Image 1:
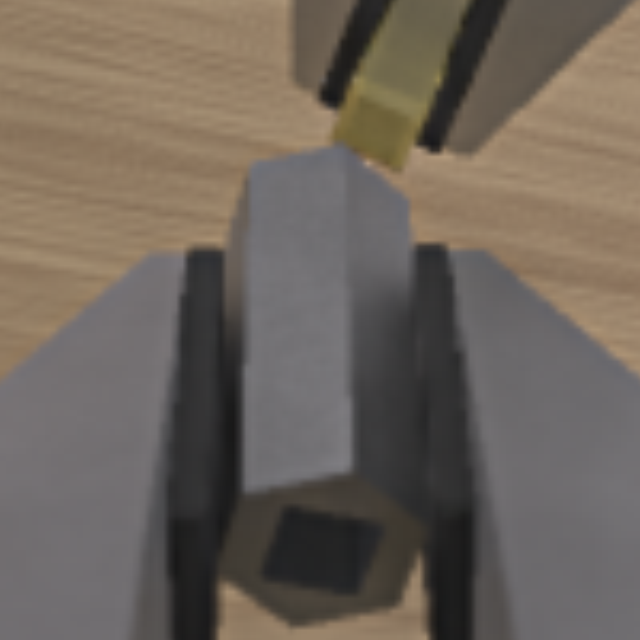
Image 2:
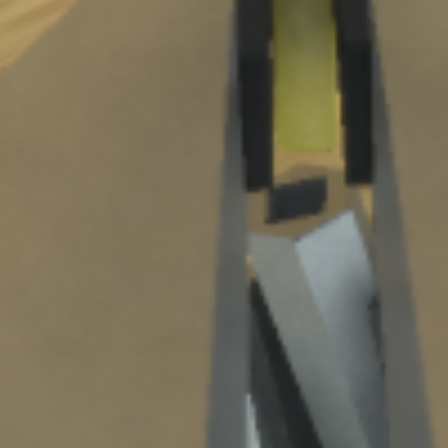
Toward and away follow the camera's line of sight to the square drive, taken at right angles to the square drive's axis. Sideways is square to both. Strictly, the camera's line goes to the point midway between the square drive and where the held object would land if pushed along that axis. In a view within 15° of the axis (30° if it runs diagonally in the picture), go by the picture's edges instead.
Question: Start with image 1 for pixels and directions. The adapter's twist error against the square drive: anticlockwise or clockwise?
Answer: The twist error is anticlockwise.
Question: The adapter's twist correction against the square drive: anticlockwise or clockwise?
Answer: The twist correction is clockwise.
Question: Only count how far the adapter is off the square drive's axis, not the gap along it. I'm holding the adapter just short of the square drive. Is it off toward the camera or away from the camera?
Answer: It's off away from the camera.
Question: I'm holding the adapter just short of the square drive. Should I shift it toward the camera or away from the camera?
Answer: I should shift it toward the camera.
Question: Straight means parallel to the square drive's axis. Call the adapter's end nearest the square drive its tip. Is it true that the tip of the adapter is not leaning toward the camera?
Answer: No
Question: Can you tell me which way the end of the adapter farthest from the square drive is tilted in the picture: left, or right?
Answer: Right
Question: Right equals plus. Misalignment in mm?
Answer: -1.4 mm
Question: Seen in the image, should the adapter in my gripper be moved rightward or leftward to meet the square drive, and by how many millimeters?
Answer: Rightward, 1.4 mm
